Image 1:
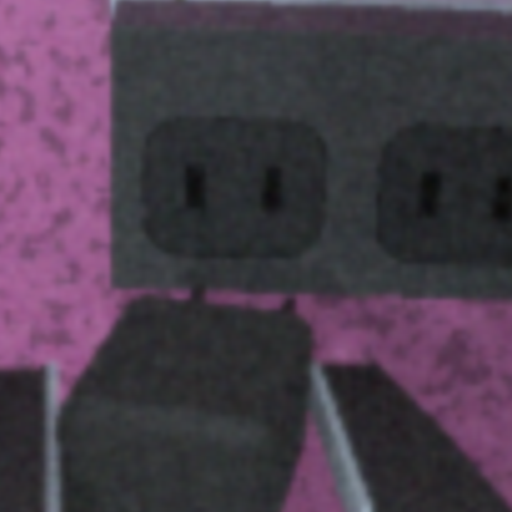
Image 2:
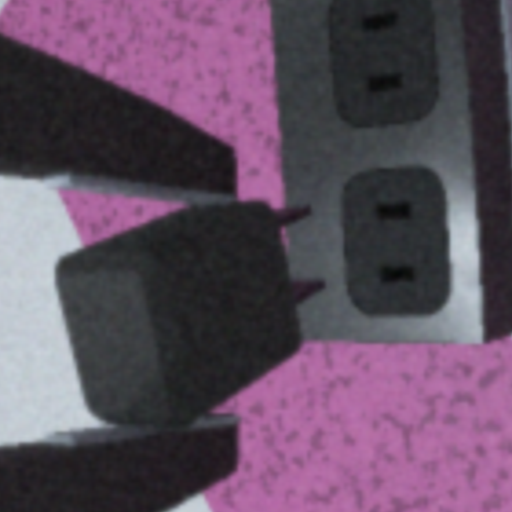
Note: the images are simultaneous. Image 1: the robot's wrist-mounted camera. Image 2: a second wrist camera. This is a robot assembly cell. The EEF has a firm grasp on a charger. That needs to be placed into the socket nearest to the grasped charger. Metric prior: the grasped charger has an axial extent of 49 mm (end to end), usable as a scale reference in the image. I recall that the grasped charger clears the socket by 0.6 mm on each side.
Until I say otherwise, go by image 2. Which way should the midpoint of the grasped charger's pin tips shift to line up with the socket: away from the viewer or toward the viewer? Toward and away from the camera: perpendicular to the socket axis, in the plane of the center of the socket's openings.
Away
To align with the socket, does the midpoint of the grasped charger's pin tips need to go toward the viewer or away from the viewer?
Away
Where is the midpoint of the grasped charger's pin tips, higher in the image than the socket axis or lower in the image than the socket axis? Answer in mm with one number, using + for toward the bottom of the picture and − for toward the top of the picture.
-0.7
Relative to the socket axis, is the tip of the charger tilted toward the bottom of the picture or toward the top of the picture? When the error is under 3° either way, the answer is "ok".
Up
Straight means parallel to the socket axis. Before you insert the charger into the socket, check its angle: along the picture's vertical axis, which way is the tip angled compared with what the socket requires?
Up
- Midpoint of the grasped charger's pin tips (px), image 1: (245, 310)
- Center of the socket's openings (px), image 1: (234, 189)
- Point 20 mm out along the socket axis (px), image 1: (237, 234)
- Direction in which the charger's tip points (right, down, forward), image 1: [0.32, -0.41, 0.85]
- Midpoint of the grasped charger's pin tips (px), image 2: (303, 247)
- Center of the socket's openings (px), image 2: (395, 242)
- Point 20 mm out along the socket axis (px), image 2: (344, 247)
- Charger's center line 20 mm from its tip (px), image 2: (236, 281)
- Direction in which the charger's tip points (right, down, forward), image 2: [0.58, -0.33, 0.75]
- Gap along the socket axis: 39.4 mm
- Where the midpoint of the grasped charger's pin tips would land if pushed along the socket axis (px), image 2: (410, 237)
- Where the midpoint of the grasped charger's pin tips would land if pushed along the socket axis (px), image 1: (238, 209)
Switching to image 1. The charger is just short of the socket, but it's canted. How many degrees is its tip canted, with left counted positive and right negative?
-12°
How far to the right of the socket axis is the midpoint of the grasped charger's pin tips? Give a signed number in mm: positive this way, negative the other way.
0.5
